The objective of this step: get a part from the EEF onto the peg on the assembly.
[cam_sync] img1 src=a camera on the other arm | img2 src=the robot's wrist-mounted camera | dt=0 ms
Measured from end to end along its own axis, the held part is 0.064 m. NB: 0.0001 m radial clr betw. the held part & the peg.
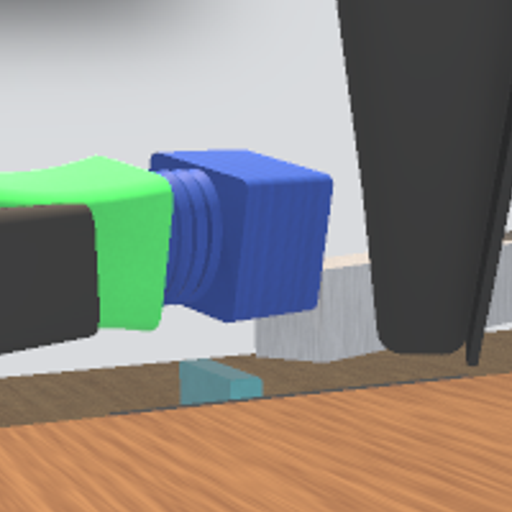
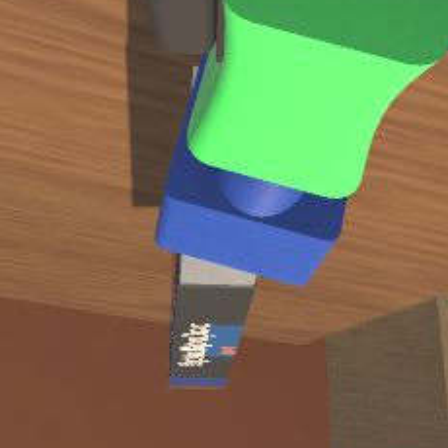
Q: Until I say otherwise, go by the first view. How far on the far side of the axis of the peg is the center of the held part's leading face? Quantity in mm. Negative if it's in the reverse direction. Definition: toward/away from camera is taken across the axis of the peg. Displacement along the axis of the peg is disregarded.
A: -1.4

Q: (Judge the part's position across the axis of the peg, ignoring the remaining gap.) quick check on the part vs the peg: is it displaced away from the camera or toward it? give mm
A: toward the camera, 1.4 mm

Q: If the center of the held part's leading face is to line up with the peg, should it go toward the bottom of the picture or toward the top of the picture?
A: down

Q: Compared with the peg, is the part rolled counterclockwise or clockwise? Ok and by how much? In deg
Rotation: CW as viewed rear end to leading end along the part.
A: 13 degrees clockwise

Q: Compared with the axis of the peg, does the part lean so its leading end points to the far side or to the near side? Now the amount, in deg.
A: 4 degrees to the near side

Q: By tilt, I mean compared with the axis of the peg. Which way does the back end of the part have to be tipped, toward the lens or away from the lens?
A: Toward the lens

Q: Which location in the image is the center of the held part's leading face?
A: (277, 228)

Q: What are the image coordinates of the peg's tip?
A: (288, 314)

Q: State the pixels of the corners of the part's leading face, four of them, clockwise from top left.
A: (238, 147), (336, 175), (317, 312), (223, 276)

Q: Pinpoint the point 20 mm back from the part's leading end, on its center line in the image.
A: (187, 236)

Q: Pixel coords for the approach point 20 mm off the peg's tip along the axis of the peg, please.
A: (206, 328)

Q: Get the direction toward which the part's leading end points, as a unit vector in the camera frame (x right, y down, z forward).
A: [0.69, -0.13, 0.71]

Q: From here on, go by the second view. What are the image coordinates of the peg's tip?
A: (241, 111)

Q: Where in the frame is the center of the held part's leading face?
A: (246, 195)

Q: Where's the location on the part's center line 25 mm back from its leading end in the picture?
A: (276, 121)

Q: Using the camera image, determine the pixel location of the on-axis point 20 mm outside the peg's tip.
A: (253, 46)

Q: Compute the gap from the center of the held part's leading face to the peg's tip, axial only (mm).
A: 1.4

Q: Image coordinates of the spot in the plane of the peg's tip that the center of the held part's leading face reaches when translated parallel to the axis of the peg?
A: (245, 198)

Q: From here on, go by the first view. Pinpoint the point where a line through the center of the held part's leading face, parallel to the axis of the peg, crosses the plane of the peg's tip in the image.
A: (282, 227)

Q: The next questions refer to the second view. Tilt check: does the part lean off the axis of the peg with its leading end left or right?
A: left
